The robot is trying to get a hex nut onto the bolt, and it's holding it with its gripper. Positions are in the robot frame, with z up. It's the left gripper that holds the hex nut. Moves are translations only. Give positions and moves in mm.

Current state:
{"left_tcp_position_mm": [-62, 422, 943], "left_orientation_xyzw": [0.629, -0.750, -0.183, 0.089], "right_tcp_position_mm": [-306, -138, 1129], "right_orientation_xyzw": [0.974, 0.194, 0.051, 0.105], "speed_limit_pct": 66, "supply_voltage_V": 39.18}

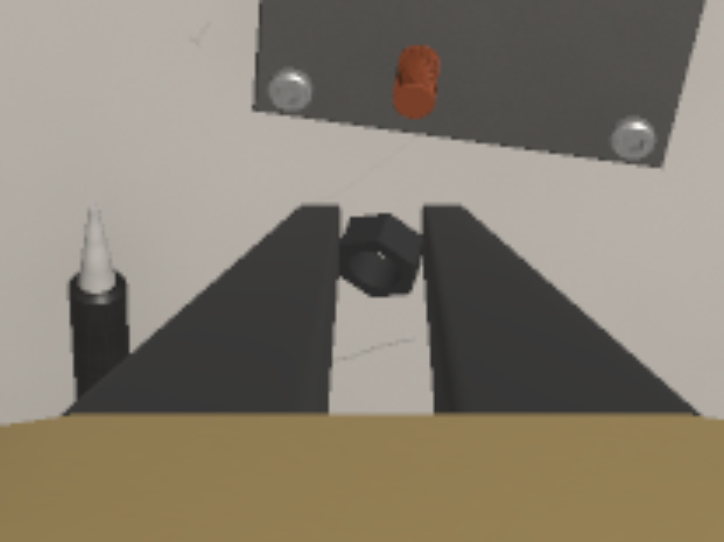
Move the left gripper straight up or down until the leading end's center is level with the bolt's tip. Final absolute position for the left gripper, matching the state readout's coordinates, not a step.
[-62, 422, 916]
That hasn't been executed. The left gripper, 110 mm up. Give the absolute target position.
[-62, 422, 1053]
